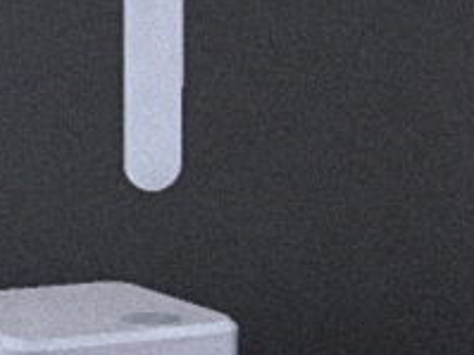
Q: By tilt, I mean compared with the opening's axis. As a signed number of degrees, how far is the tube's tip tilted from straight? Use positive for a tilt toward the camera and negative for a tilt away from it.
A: +7°

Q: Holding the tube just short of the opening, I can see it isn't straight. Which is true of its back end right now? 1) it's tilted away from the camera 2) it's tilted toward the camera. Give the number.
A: 1
